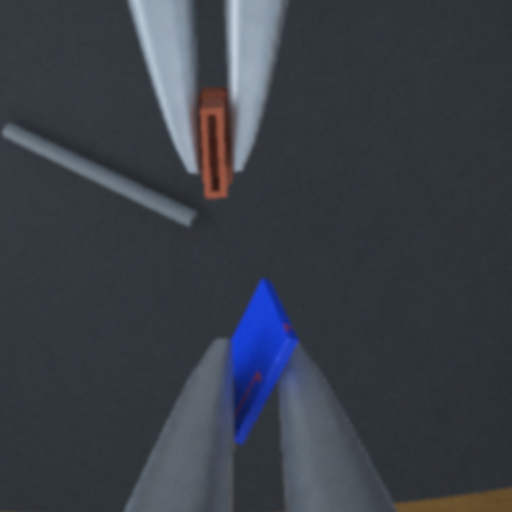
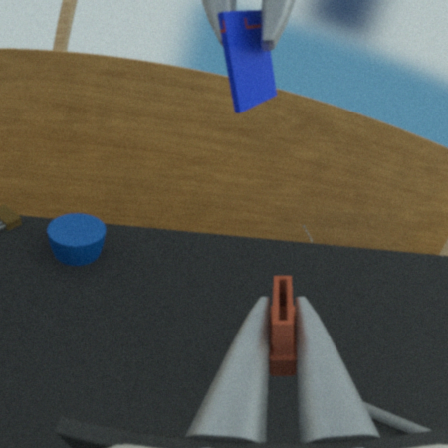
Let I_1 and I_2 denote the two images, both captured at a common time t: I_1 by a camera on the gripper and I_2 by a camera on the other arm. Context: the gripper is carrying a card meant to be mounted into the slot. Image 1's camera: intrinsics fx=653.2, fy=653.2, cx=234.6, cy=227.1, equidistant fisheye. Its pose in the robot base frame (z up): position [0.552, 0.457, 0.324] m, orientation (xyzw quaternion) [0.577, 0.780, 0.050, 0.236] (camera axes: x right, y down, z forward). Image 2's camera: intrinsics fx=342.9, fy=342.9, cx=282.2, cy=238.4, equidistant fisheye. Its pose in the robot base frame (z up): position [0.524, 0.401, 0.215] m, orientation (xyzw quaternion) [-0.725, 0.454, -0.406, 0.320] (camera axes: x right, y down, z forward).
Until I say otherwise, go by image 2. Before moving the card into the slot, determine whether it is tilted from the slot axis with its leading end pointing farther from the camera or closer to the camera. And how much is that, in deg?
9.1° farther
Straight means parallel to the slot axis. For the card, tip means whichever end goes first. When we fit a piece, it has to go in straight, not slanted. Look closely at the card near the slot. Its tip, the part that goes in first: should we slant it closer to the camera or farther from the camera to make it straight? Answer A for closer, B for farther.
A
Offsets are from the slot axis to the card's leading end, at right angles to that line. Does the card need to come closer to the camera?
Yes.
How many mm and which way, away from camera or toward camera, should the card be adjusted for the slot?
20.8 mm toward the camera.
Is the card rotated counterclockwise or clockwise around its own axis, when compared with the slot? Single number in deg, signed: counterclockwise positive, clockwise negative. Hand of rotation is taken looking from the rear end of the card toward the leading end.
-27.5
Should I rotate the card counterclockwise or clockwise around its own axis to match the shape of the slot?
Counterclockwise
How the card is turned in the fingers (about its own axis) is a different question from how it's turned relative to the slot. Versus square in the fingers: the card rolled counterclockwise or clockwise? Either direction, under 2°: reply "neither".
Clockwise
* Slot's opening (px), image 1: (213, 154)
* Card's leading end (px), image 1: (243, 324)
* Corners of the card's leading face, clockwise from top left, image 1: (262, 277), (270, 281), (226, 369), (218, 366)
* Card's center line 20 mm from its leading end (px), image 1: (255, 364)
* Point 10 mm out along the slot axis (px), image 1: (212, 165)
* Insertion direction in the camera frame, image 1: [0.01, -0.42, 0.91]
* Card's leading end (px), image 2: (257, 103)
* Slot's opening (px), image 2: (282, 297)
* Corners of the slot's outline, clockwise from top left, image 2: (279, 278), (286, 278), (287, 319), (278, 319)
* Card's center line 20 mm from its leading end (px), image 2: (248, 45)
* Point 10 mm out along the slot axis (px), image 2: (282, 272)
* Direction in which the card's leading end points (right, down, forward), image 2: [0.13, 0.81, 0.57]
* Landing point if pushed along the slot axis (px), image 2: (261, 267)
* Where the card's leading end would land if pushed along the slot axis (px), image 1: (243, 215)
